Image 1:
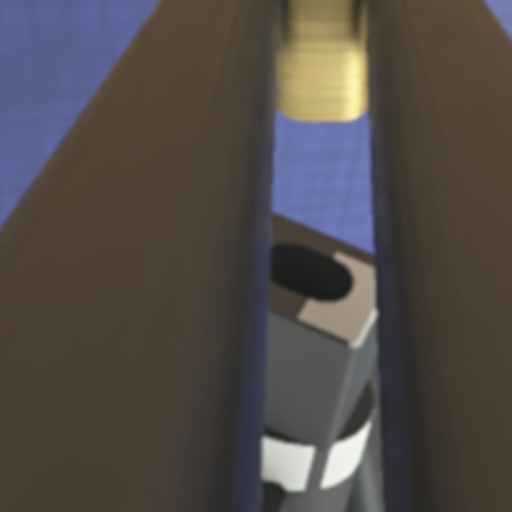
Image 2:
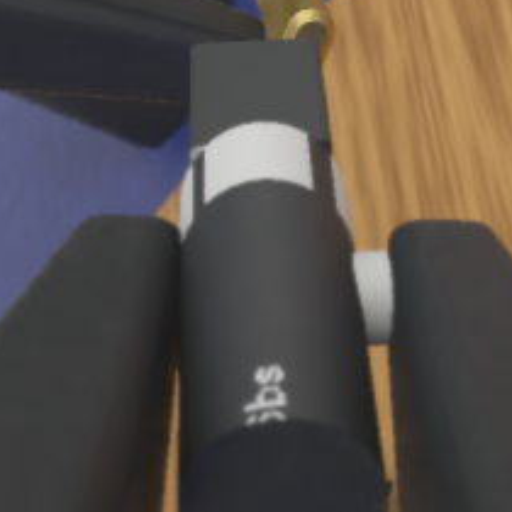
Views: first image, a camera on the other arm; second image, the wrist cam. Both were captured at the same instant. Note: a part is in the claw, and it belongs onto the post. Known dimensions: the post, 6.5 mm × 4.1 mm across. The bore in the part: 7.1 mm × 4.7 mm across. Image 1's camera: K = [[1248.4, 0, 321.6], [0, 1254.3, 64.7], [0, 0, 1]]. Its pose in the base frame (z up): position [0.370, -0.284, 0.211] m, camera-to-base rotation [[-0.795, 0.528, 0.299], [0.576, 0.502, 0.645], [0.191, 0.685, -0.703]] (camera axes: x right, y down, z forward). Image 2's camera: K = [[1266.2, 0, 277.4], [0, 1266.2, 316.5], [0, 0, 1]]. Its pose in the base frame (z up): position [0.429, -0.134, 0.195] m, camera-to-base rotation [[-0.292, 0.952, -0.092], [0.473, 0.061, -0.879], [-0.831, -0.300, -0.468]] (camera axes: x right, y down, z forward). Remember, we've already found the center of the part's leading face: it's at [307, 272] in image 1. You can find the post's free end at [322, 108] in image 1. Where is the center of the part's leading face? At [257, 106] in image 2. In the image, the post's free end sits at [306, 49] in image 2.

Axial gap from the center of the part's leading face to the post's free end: 11 mm

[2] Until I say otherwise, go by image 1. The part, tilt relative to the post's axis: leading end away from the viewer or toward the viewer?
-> Away
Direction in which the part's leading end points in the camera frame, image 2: [-0.05, -0.70, 0.71]

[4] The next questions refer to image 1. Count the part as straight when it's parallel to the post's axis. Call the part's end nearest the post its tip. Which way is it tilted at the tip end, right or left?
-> right

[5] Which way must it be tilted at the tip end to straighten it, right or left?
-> left
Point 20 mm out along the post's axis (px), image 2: [349, 171]

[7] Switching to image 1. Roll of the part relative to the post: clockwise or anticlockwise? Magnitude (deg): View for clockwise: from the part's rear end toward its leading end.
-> Anticlockwise, 23.0°
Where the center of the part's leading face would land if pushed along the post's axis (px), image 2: [241, 43]

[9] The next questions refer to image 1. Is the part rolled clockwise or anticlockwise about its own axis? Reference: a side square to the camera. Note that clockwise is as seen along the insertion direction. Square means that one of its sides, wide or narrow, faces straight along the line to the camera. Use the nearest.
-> Anticlockwise
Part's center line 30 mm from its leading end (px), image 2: [276, 410]
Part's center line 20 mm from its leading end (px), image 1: [271, 438]

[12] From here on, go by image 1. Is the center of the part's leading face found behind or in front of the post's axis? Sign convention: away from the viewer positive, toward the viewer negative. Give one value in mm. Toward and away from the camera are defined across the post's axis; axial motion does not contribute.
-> -5

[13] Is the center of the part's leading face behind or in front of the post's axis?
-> In front
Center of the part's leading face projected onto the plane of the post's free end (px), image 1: [306, 161]

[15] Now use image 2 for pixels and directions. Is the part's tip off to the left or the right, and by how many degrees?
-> The right, 6.6°

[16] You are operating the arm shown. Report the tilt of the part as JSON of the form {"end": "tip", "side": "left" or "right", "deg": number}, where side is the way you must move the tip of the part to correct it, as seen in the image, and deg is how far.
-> {"end": "tip", "side": "left", "deg": 6.6}
